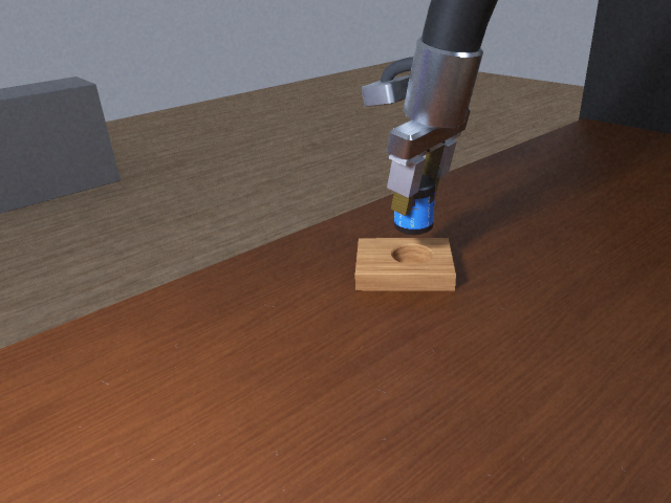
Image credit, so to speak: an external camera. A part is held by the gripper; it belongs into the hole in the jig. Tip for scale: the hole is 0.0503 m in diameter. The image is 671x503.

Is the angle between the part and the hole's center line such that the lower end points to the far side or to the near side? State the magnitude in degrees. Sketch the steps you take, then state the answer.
If it were straight, the part would be seen about 64° from end-on
It's seen about 62° from end-on
Its rear end leans 64 - 62 = 2° to the near side, so its lower end points to the far side
So: Far side, 2°
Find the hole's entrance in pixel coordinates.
(412, 253)
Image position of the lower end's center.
(413, 226)
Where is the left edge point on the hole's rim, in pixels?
(392, 253)
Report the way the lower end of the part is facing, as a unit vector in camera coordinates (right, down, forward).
[0.05, 0.86, 0.51]
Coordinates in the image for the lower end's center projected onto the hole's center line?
(412, 226)
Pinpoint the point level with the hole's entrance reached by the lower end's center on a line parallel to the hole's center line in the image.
(413, 253)
